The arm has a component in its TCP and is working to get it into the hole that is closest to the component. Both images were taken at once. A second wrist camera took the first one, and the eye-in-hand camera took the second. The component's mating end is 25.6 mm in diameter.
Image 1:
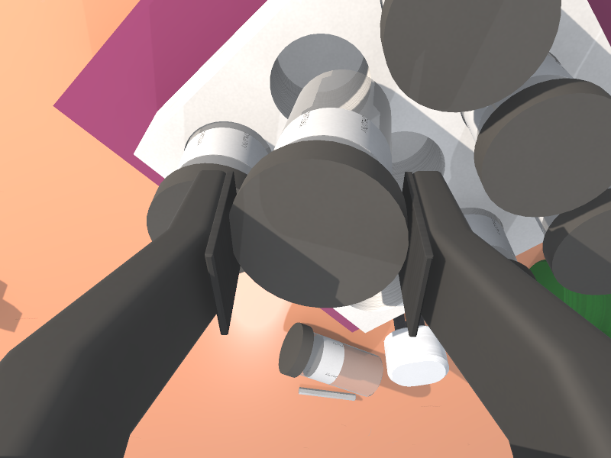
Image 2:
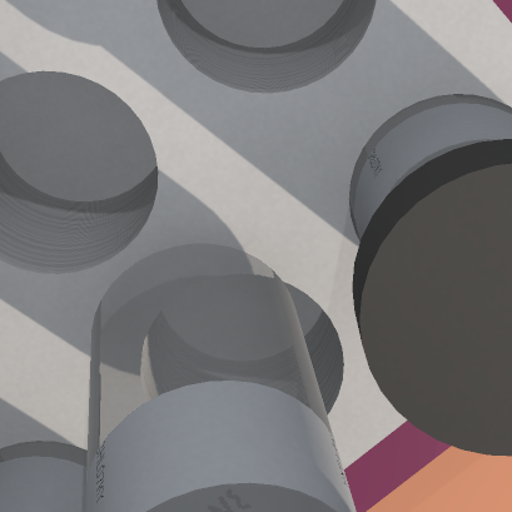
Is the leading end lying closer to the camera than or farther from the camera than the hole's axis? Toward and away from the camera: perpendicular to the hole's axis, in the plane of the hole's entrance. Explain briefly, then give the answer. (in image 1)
Image 1: leading end at (342, 117), hole at (320, 85)
Image 2: leading end at (195, 330), hole at (242, 367)
Let g be the gap along the axis, d the offset away from image 1's camera, and s the offset to the right in image 1
s ≈ 5.5 mm
In image 1 it looks 8.1 mm out along the axis: 0.4 g + 0.91 d - 0.05 s = 8.1
In image 2 it looks -4.5 mm out along the axis: 0.5 g - 0.87 d + 0.05 s = -4.5
Solving: g = 3.7 mm, d = 7.6 mm
Answer: Farther

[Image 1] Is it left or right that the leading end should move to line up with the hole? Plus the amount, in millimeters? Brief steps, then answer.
Leading end at (342, 117), hole at (320, 85)
Gap along the axis ≈ 3.5 mm
Pushed straight in, it lands at (341, 111)
Its miss has a component of 20.6 px right
Scale that way ≈ 3.77 px/mm
Offset = 20.6 / 3.77 = 5.5 mm
Answer: Left, 5.5 mm

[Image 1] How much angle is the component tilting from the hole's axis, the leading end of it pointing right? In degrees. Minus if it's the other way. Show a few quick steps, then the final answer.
Leading end at (342, 117)
50 mm back along its center line: (320, 219)
If it were straight, that would be at (351, 243)
The difference has a component of 29.8 px left
At about 5.46 px/mm, that's 29.8 / 5.46 = 5.5 mm
Its tail end leans asin(5.5 / 50) = 6° that way, so its leading end points right
Answer: 6

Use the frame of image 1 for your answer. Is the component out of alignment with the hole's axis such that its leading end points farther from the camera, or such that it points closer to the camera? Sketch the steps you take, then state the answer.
Leading end at (342, 117)
50 mm back along its center line: (320, 219)
If it were straight, that would be at (351, 243)
The difference has a component of 22.4 px closer to the camera
At about 4.14 px/mm, that's 22.4 / 4.14 = 5.4 mm
Its tail end leans asin(5.4 / 50) = 6° that way, so its leading end points farther from the camera
Answer: Farther

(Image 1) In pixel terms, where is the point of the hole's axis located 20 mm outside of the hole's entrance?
(320, 121)

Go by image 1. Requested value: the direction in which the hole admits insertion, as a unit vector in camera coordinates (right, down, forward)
[0.02, -0.65, 0.76]

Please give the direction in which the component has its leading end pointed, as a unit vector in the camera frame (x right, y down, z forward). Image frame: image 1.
[0.14, -0.56, 0.82]

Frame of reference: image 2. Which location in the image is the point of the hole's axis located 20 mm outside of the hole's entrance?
(242, 461)

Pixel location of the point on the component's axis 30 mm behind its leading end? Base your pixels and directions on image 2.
(217, 504)

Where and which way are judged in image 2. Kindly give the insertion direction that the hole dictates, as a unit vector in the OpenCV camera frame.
[-0.02, -0.23, 0.97]

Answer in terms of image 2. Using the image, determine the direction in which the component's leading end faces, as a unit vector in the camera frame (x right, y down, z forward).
[-0.14, -0.33, 0.93]

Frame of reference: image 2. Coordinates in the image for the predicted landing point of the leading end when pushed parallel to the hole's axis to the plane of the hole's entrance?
(196, 317)
